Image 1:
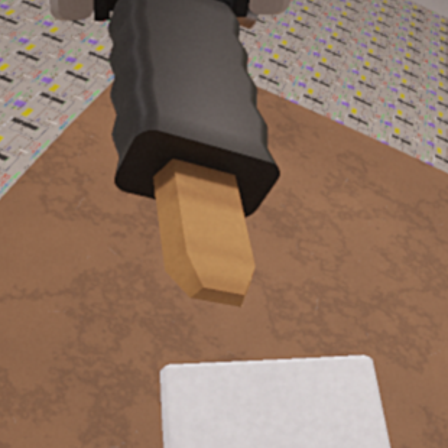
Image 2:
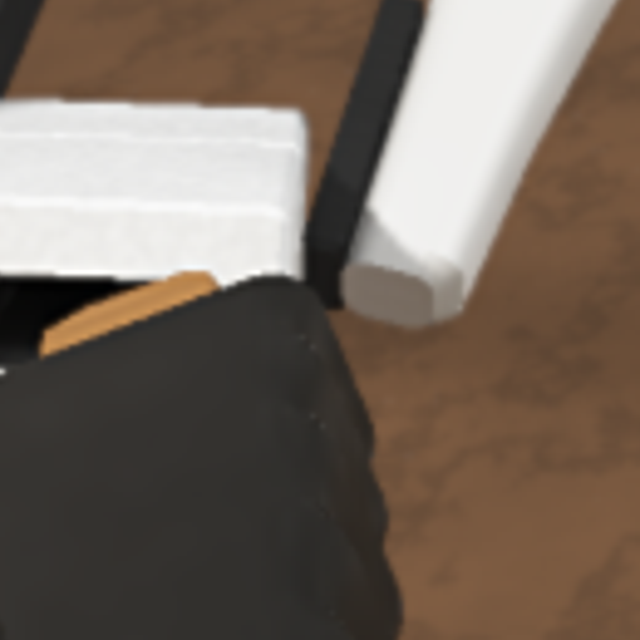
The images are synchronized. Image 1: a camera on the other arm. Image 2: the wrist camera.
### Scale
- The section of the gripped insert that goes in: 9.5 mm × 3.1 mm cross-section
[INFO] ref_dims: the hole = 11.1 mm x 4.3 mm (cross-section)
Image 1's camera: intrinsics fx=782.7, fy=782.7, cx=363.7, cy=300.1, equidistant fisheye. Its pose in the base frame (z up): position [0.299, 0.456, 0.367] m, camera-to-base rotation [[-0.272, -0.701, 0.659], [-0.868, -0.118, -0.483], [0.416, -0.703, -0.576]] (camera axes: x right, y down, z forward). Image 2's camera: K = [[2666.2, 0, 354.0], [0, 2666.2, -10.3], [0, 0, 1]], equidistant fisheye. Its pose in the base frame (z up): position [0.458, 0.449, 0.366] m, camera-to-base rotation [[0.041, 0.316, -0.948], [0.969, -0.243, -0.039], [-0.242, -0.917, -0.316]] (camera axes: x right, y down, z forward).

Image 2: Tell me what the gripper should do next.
Swing the gripped insert's back end 4° left and 5° up in the image, pivoting on its tip. Twist it 23° clockwise, as seen from its back end. Shift the gripped insert 4 mm left and 3 mm down in the image. Then slide it straight in.
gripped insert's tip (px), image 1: (220, 296)
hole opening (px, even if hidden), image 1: (262, 389)
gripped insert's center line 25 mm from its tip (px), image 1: (190, 130)
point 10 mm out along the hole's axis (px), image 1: (251, 300)
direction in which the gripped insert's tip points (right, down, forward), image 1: [0.26, 0.78, -0.57]
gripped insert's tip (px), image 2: (141, 307)
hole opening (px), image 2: (85, 324)
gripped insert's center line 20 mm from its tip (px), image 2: (129, 478)
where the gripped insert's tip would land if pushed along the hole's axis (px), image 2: (158, 267)
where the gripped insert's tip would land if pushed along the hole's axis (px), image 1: (227, 376)
